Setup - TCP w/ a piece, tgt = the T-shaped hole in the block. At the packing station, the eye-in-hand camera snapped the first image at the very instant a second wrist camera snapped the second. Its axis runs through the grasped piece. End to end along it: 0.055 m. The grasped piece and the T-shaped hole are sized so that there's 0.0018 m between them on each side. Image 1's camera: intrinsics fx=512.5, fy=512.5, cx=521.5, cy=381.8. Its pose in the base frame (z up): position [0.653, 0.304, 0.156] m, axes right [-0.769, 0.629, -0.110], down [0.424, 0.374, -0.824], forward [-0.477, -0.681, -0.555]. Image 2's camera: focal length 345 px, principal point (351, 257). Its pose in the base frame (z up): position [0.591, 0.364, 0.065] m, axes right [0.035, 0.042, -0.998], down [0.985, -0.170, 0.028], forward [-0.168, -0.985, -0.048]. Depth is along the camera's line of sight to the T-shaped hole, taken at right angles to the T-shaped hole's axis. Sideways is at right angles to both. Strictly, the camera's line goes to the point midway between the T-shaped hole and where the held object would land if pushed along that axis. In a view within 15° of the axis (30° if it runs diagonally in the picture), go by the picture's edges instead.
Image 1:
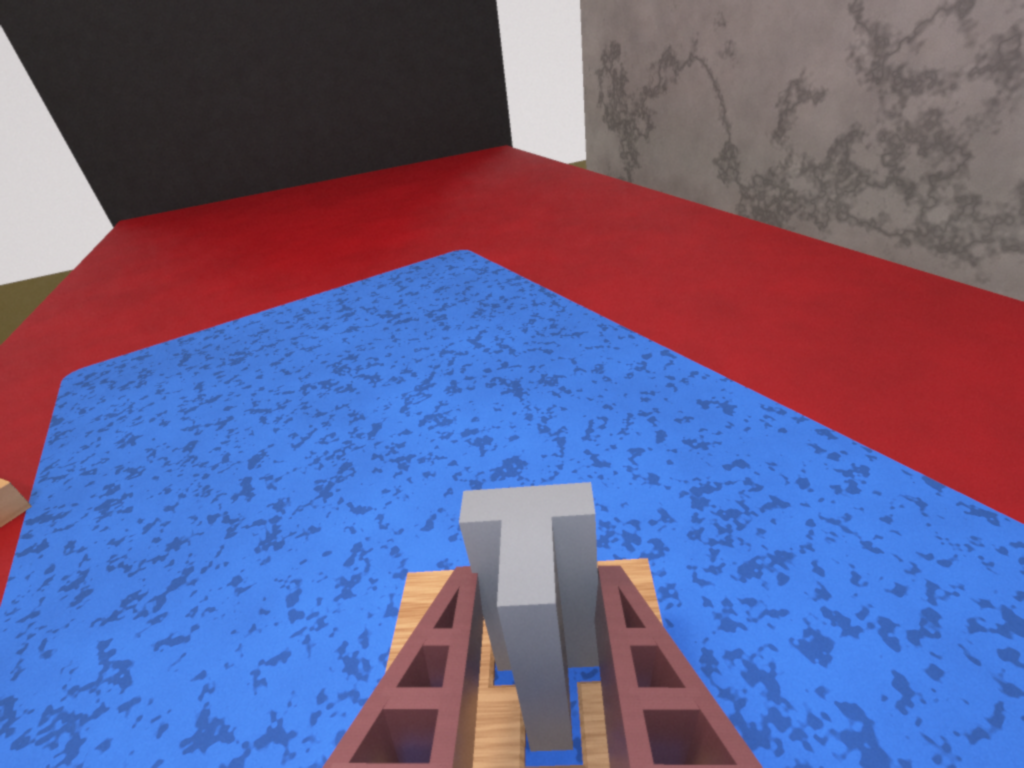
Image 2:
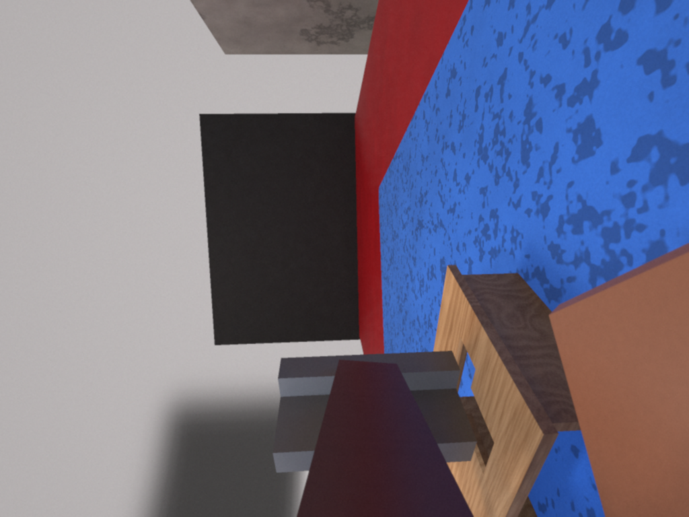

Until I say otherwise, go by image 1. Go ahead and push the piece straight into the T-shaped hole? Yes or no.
Yes. It's lined up and straight, so guide it straight in.
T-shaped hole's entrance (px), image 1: (550, 693)
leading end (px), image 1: (549, 688)
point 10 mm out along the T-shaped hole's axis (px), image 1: (547, 672)
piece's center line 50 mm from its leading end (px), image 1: (529, 555)
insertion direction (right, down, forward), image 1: [0.11, 0.82, 0.56]
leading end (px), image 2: (458, 410)
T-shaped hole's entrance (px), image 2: (468, 409)
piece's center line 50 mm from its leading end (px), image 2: (295, 419)
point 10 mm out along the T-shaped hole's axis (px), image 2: (436, 410)
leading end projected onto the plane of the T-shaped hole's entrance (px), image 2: (469, 410)
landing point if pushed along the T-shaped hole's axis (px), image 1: (550, 695)
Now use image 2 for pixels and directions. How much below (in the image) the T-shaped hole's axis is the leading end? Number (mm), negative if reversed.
0.4
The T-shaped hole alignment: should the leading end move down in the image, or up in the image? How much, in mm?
up, 0.4 mm
